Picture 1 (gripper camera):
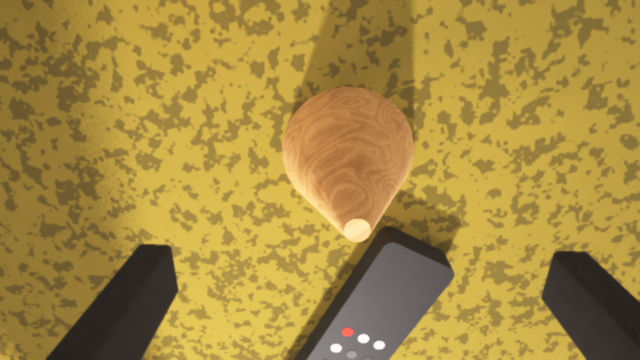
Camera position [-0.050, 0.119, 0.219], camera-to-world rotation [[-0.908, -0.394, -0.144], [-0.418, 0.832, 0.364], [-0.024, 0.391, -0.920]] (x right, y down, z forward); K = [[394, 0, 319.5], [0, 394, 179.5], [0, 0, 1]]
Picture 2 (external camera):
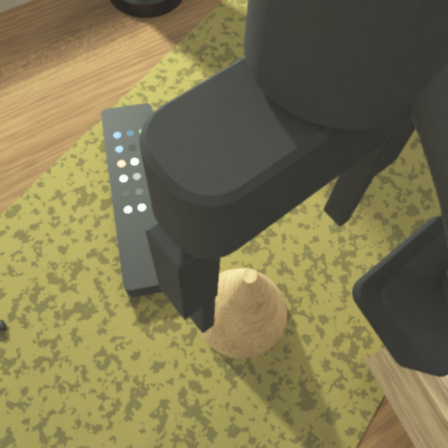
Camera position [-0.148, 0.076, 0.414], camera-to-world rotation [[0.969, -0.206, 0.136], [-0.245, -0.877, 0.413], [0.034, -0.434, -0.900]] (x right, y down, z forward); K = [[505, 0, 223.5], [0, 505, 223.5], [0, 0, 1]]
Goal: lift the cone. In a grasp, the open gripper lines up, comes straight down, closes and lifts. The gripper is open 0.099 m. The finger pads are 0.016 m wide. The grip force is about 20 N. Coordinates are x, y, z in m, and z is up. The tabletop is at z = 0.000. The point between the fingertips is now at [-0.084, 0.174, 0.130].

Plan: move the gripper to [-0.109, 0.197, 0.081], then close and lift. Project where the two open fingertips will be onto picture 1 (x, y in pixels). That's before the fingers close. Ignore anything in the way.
[261, 260] and [499, 264]

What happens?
The fingers miss it, and close on air.
